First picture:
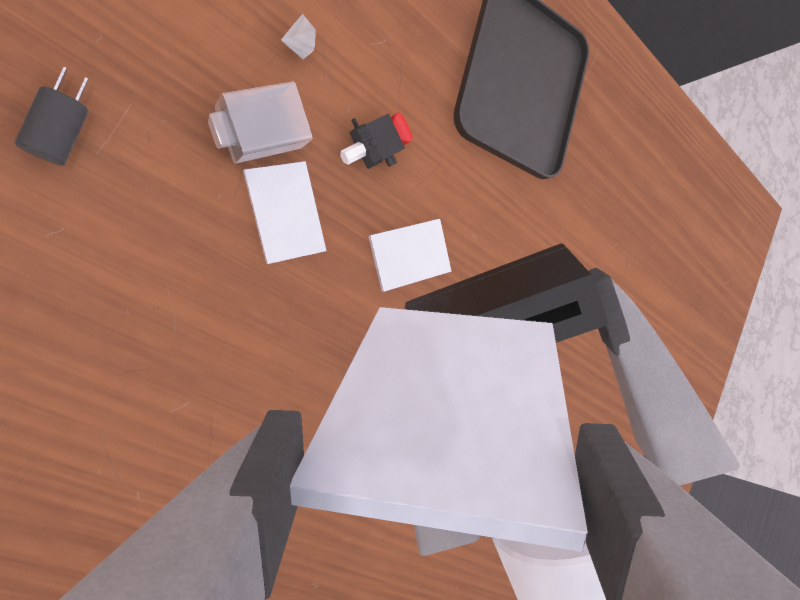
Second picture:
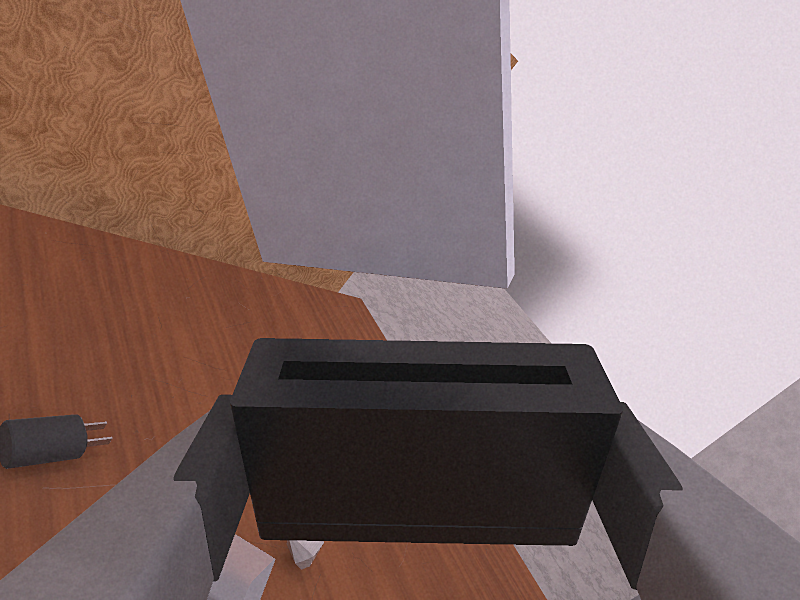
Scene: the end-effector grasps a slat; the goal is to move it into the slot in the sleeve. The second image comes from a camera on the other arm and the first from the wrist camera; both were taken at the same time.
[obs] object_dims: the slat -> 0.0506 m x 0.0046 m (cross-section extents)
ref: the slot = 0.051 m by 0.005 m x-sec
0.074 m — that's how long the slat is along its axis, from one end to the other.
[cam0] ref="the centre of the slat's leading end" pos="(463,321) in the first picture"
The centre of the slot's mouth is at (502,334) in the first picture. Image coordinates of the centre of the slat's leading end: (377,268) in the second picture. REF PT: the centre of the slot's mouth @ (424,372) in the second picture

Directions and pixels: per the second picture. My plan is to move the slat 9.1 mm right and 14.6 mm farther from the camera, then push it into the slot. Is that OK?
No. That move goes the wrong way. Swing the slat's back end 9° right, pivoting on its leading end. Turn it 24° counterclockwise, as seen from its back end. Move the slat 9.1 mm right and 14.6 mm closer to the camera. Then push it straight in.
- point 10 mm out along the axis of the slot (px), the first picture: (506,348)
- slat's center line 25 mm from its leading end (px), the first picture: (455,365)
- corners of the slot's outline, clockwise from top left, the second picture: (283,360), (565,366), (572,384), (278,379)
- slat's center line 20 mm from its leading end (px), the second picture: (358,163)
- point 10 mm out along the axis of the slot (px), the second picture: (427,326)
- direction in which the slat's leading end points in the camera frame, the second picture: [0.14, 0.83, 0.54]
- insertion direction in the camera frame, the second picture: [-0.01, 0.84, 0.55]
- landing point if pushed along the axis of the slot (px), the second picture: (377,324)
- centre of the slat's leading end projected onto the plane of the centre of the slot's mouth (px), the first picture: (460,305)
